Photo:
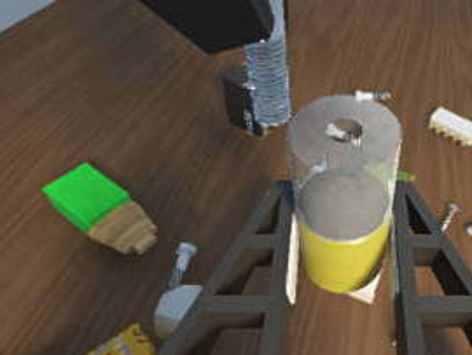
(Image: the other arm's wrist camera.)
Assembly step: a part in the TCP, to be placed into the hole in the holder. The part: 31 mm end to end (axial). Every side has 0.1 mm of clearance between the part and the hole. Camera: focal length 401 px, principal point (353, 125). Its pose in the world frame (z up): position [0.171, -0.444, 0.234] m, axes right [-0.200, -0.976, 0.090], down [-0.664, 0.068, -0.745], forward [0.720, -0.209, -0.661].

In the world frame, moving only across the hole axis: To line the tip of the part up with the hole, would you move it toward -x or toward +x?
-x

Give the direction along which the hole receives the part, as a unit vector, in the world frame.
[-0.01, -0.07, -1.00]

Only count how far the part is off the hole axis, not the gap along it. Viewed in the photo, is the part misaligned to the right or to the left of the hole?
Left

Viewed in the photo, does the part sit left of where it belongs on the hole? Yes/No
Yes
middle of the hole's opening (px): (344, 130)
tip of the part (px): (272, 115)
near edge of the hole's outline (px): (346, 142)
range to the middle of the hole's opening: 6.9 cm
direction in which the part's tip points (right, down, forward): [-0.05, 0.74, 0.67]

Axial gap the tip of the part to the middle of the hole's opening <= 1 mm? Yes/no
no
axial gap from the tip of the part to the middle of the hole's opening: 3 mm
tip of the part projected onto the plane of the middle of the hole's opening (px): (275, 129)
